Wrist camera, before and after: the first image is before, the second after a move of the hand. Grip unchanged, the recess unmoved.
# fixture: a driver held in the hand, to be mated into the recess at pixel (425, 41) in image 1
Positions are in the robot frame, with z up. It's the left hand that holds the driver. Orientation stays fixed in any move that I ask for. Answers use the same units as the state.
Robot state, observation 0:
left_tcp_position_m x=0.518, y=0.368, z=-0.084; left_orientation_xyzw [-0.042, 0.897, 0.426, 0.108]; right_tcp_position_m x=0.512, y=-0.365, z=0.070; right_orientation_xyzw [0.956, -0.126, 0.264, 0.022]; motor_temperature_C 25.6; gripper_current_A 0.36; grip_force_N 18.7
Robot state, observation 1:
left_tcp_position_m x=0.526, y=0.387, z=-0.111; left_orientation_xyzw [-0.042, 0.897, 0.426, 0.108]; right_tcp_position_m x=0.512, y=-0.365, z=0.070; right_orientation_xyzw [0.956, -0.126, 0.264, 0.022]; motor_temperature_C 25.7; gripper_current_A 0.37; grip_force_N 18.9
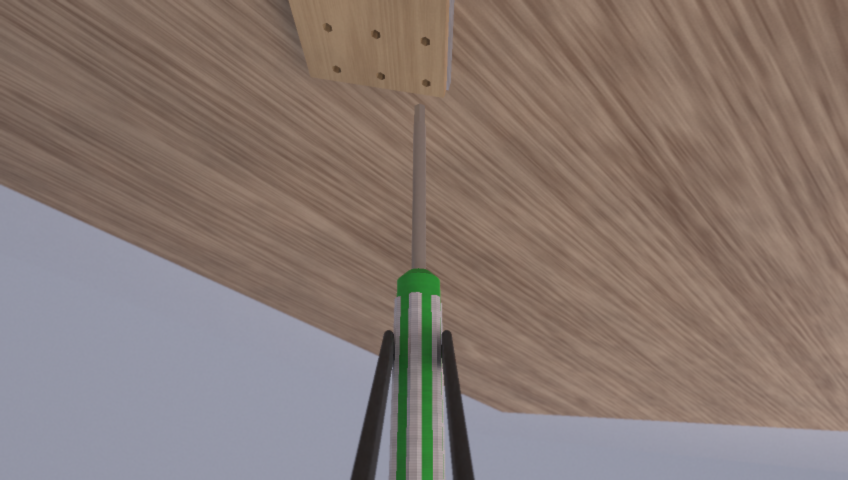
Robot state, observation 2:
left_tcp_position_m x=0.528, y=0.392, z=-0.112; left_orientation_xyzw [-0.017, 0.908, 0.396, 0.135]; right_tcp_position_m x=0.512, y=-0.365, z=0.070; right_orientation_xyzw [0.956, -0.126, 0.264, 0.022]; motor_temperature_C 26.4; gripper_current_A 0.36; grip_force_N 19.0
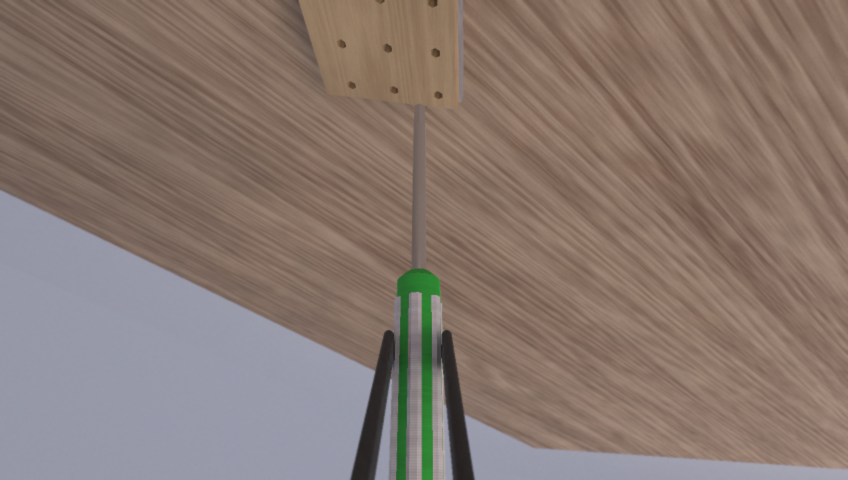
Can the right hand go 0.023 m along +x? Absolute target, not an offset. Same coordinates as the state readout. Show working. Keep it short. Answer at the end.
Now at x=0.512, y=-0.365, z=0.070
Move by x=0.023, y=0.000, z=0.000
x: 0.512 + 0.023 = 0.535
y: -0.365 + 0.000 = -0.365
z: 0.070 + 0.000 = 0.070
=> x=0.535, y=-0.365, z=0.070
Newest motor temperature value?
26.4 C
